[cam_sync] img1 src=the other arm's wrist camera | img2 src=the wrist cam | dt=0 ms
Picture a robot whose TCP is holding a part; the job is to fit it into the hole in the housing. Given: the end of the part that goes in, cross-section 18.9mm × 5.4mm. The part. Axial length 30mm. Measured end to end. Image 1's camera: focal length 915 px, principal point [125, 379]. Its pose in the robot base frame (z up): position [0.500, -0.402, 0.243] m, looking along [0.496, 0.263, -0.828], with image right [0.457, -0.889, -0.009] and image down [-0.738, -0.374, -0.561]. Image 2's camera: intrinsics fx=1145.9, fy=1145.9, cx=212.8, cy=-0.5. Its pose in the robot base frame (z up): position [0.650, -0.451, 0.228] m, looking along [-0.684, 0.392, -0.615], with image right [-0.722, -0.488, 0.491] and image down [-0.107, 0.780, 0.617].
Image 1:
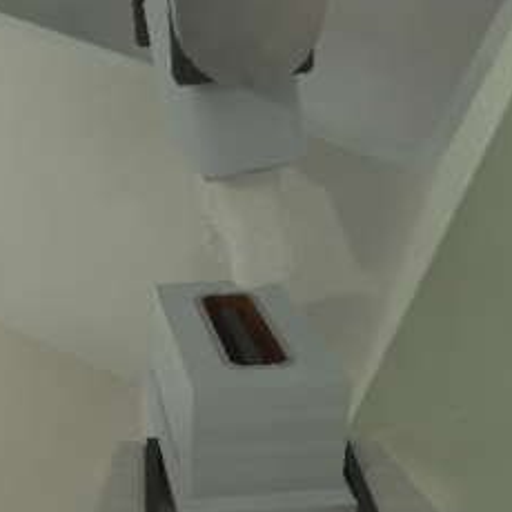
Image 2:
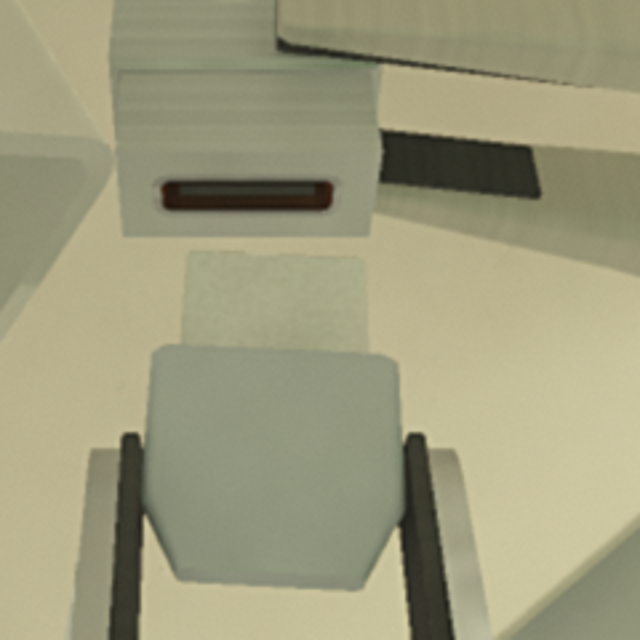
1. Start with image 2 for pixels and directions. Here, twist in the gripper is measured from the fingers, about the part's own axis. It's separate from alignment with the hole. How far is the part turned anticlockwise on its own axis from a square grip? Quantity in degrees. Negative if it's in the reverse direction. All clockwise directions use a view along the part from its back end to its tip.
0
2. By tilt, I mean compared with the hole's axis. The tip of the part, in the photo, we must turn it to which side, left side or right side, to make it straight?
left
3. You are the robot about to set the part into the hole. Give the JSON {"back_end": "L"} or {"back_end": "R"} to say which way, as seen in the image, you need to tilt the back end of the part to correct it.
{"back_end": "R"}
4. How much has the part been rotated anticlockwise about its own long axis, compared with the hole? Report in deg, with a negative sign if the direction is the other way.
0
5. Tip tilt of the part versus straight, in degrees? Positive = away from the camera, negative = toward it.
-10°
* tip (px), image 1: [246, 257]
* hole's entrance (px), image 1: [240, 327]
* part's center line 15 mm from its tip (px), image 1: [223, 105]
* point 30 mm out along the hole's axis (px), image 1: [254, 27]
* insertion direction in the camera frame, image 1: [0.01, 0.90, 0.44]
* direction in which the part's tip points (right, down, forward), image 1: [0.20, 0.89, 0.41]
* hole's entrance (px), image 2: [247, 195]
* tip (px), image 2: [275, 264]
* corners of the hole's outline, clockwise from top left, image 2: [160, 179], [335, 179], [331, 211], [161, 211]
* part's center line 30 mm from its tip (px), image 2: [269, 575]
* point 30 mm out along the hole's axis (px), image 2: [254, 456]
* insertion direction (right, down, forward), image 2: [0.00, -0.67, 0.74]
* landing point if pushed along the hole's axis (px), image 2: [272, 197]
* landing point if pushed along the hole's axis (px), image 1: [243, 337]
